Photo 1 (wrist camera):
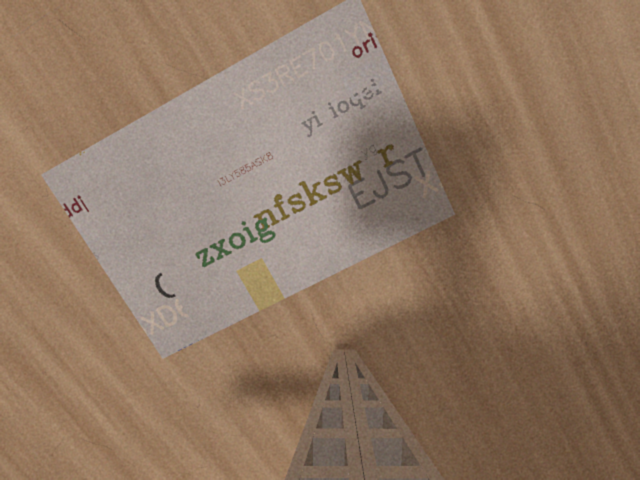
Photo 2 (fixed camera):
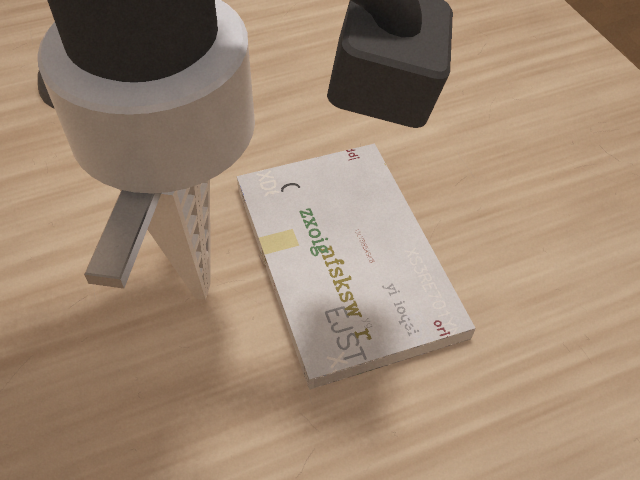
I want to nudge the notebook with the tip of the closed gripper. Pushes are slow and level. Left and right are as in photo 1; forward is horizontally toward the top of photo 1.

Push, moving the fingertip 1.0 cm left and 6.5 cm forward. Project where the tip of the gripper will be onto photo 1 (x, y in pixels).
(318, 197)

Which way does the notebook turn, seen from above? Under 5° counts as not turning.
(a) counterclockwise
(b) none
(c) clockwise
a

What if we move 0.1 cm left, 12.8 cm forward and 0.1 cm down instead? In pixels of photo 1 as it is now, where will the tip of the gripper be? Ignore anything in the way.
(346, 10)
